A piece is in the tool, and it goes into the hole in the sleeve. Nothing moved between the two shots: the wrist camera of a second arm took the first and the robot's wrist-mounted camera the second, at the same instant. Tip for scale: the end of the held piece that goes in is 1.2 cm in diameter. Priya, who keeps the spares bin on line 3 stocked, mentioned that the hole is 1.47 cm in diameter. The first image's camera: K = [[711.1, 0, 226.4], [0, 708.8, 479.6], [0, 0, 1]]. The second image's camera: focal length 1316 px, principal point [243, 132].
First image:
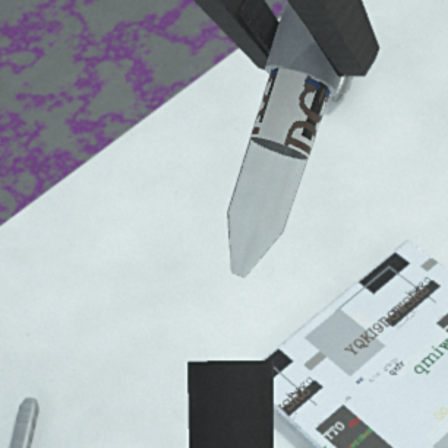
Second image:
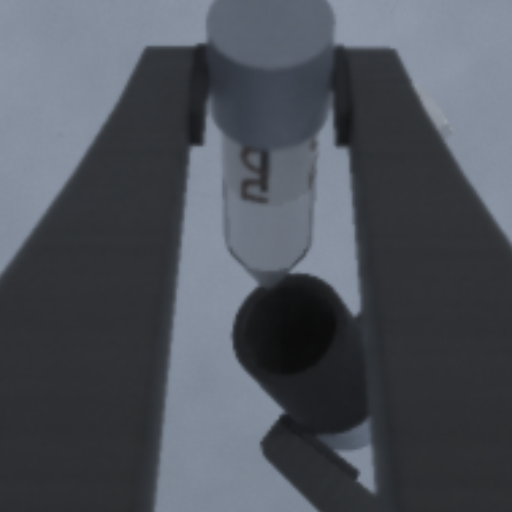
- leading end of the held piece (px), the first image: [238, 275]
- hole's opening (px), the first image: [230, 361]
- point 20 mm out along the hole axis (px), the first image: [229, 263]
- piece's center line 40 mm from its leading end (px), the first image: [305, 66]
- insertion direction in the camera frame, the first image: [0.01, 0.99, 0.15]
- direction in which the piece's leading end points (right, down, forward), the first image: [-0.31, 0.90, 0.29]
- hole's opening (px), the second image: [288, 328]
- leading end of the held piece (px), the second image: [268, 279]
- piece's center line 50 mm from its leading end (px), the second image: [270, 28]
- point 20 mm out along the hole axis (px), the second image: [243, 274]
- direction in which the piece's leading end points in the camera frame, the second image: [0.01, 0.65, 0.76]
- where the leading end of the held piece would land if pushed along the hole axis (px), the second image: [305, 325]
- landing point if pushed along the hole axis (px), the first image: [238, 360]
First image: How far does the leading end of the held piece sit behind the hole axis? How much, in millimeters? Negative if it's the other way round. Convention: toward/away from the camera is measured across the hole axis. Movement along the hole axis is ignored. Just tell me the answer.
-2.0
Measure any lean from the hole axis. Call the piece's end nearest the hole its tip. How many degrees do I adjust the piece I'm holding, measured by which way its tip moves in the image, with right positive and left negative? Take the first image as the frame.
19°
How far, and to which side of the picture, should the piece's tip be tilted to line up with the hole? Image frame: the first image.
19° to the right
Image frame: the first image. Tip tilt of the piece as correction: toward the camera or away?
As correction, the tip should be tilted 9° toward the camera.
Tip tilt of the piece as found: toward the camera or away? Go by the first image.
As found, the tip is tilted 9° away from the camera.
